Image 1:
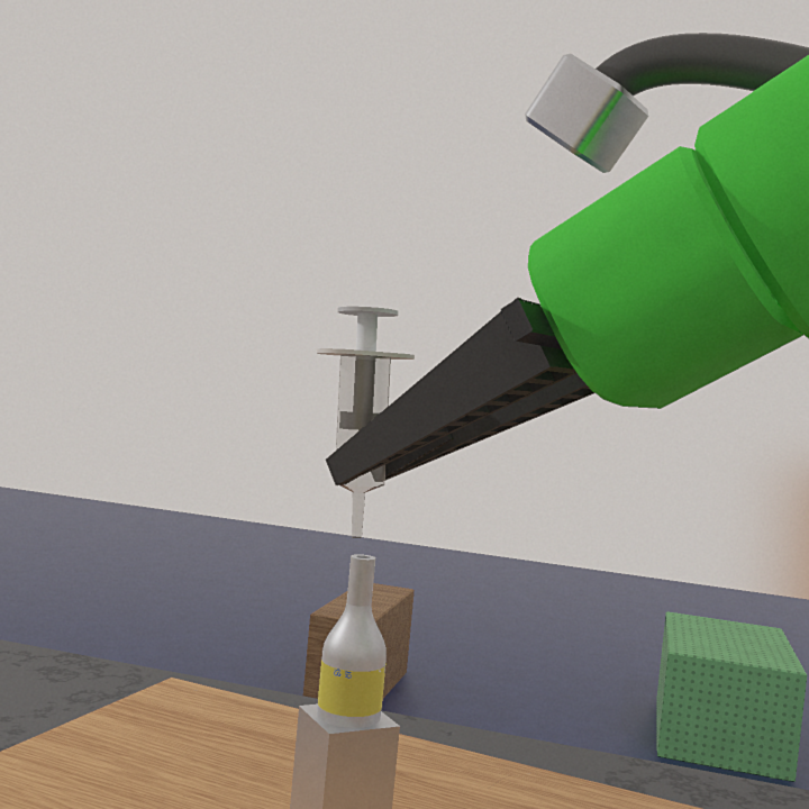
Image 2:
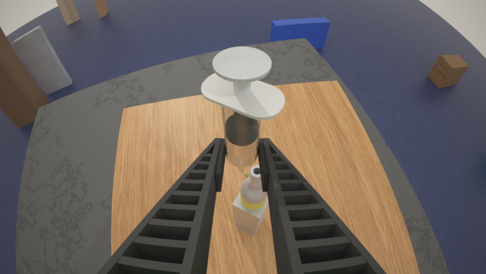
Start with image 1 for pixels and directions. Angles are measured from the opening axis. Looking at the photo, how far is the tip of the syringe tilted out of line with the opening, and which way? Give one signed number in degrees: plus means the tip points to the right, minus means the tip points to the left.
2°
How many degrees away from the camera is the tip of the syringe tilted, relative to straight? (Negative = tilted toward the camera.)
-2°
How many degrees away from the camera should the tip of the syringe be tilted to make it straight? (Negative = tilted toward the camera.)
2°
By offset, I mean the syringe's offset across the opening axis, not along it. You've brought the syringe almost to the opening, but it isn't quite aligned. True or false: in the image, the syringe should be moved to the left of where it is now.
False
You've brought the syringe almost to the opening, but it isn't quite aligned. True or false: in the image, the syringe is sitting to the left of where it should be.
True
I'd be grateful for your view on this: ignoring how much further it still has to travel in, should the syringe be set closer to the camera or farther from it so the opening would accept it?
farther
